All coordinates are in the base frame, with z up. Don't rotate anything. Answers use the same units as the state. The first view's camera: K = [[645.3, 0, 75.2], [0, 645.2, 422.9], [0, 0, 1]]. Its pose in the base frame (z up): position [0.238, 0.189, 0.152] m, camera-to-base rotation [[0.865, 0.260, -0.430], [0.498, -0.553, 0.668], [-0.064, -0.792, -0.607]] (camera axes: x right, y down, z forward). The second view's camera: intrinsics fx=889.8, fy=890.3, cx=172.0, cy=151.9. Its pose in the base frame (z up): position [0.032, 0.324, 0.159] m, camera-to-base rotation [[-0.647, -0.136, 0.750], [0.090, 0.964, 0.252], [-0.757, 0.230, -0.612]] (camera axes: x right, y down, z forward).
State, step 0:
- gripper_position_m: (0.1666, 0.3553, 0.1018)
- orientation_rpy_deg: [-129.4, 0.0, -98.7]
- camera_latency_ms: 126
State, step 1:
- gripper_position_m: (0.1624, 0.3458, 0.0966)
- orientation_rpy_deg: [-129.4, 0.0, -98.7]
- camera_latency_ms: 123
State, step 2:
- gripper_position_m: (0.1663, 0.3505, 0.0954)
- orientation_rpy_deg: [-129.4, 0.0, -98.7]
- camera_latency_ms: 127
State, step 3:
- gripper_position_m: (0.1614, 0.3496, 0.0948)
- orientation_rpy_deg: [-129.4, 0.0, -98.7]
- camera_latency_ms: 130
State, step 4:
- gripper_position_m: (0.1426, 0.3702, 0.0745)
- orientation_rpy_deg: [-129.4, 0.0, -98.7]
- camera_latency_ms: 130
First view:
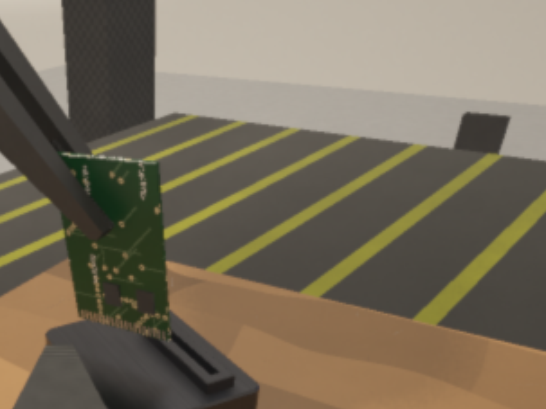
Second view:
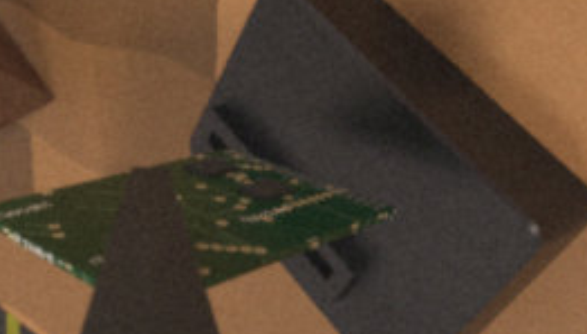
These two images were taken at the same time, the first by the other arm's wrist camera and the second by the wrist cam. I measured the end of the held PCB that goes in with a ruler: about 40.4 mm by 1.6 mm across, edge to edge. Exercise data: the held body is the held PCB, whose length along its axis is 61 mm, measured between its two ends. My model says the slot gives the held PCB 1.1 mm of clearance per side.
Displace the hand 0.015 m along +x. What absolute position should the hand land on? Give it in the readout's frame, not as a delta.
(0.1576, 0.3702, 0.0745)

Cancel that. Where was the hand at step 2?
(0.1663, 0.3505, 0.0954)
